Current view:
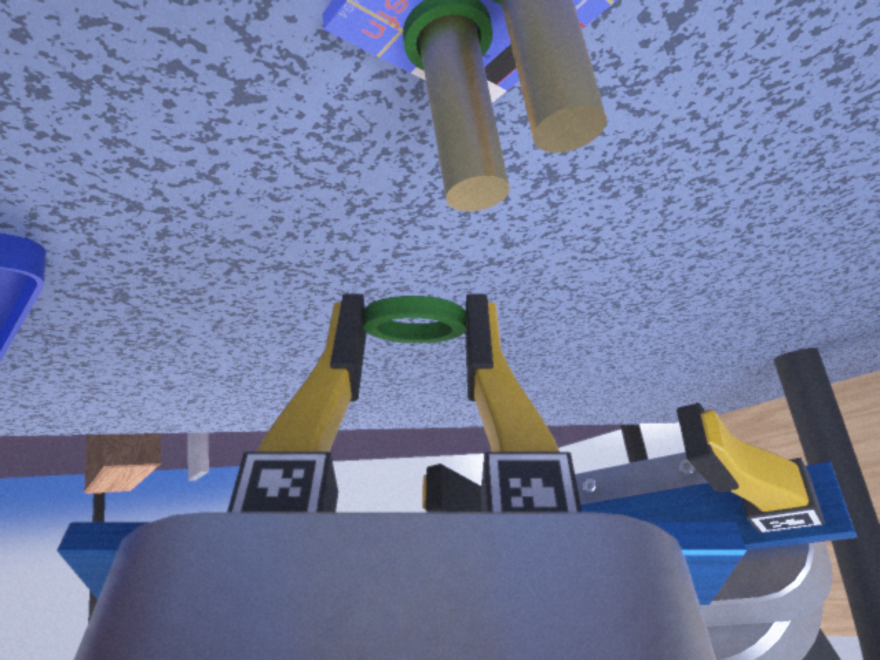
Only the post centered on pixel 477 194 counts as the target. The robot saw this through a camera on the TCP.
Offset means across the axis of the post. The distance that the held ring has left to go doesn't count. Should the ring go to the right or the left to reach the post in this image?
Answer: The right

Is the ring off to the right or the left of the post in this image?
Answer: The left

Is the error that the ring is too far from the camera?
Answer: Yes

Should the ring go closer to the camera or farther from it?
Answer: Closer

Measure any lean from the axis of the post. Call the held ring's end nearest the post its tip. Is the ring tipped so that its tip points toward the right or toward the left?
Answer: Its tip points toward the right.

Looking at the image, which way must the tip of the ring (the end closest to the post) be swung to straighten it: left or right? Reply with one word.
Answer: left

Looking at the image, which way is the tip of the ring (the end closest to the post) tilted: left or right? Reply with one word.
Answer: right

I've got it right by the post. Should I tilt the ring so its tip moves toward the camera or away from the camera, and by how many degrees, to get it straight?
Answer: Tip away from the camera, 2.0°

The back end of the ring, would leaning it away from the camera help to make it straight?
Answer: No

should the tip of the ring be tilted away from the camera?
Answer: yes
